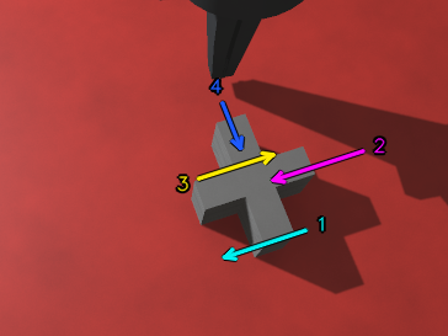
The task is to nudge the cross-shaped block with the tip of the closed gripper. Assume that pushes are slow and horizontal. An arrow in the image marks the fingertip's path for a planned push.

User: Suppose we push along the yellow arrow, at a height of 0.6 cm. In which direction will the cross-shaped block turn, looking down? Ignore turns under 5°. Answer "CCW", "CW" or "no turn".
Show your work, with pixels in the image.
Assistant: The push goes from (198, 178) to (273, 154).
In the image, it goes mostly right.
The center of mass is at (250, 187). Projected to the push's height, it's at (247, 192).
The push's line passes above the center of mass.
Pushing right, above the center of mass, turns it clockwise.
Answer: CW
